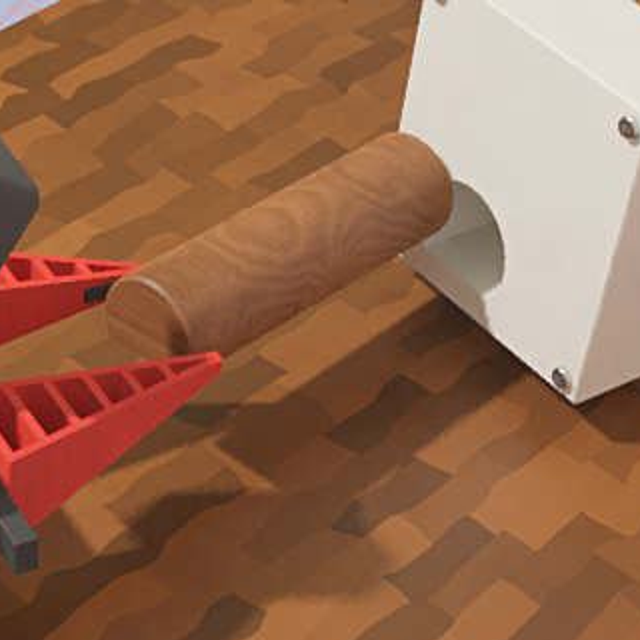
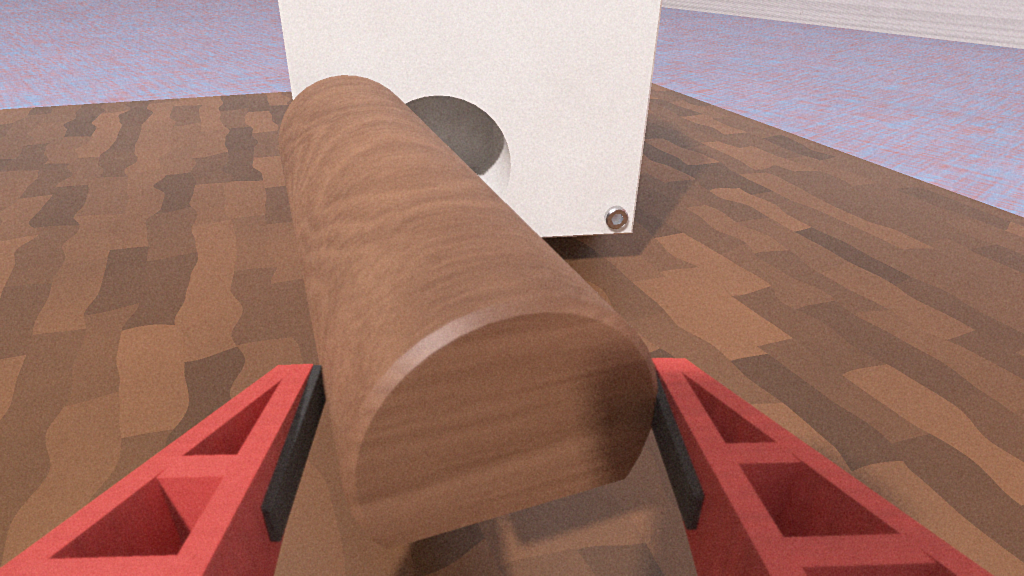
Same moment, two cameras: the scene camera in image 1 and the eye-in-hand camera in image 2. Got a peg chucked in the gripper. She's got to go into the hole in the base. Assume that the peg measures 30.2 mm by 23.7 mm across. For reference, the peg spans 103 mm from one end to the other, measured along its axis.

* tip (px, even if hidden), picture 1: [410, 183]
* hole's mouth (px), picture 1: [461, 241]
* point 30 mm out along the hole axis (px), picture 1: [374, 274]
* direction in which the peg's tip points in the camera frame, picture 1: [0.71, -0.44, 0.55]
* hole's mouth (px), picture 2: [440, 168]
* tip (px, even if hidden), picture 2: [350, 144]
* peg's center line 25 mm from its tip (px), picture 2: [368, 179]
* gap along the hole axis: 3.0 mm
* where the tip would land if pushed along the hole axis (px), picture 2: [350, 140]
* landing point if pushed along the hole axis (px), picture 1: [418, 180]
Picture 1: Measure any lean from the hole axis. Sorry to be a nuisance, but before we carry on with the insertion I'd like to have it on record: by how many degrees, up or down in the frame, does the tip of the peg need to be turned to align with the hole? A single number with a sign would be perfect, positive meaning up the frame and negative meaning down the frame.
-7.3°
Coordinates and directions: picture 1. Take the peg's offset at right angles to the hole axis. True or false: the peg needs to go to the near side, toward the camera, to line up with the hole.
True
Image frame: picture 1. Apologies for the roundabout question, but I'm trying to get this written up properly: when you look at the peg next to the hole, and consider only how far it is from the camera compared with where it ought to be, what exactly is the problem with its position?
It's too far from the camera
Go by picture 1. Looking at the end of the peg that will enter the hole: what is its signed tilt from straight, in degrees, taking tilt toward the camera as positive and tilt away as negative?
-8.9°
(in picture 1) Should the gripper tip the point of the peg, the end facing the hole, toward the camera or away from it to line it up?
Toward the camera
